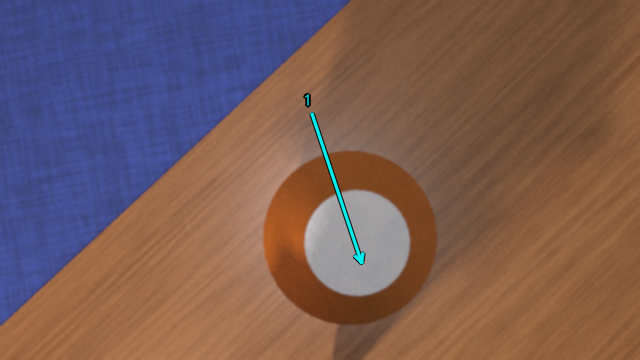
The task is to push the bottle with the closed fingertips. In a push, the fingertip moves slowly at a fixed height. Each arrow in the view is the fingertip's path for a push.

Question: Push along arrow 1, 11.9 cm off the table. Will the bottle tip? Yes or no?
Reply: Yes
